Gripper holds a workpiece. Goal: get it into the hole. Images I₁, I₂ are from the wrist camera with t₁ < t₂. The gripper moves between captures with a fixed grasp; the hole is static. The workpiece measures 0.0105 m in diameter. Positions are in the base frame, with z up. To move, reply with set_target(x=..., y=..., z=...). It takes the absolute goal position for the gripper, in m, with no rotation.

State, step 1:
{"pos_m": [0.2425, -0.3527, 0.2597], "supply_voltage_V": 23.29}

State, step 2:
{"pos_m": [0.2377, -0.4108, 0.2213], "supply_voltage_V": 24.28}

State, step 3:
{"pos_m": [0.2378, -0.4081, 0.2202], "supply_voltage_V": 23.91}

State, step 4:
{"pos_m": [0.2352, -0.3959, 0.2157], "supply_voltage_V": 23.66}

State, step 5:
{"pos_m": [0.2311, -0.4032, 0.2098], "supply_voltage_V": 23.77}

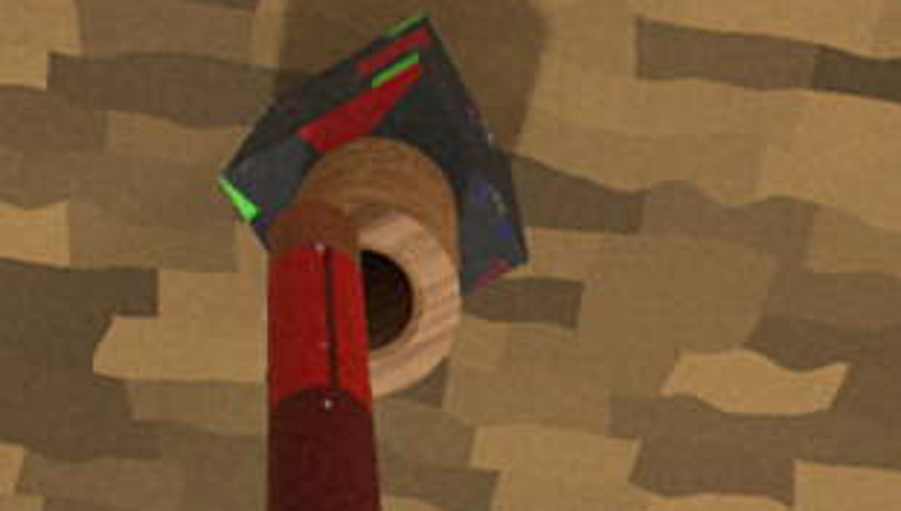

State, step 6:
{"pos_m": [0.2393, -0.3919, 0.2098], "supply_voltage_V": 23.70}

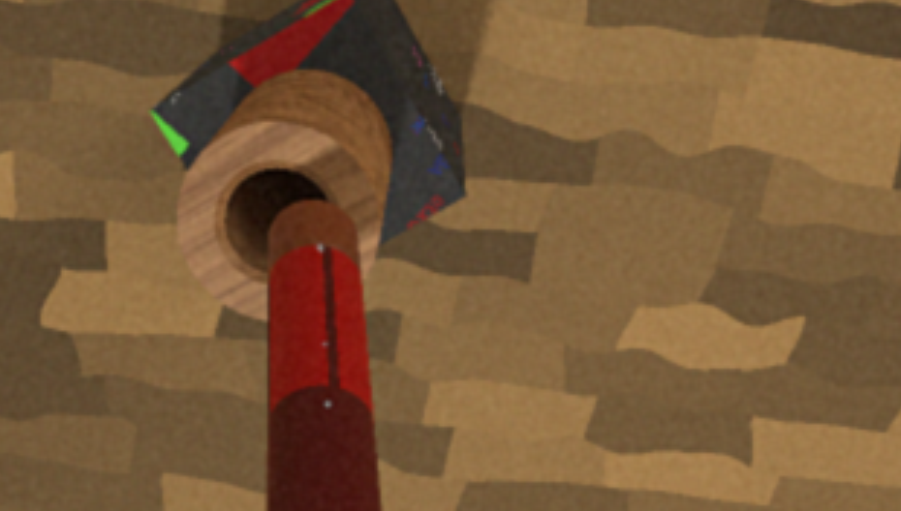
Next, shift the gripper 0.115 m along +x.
set_target(x=0.3543, y=-0.3919, z=0.2098)
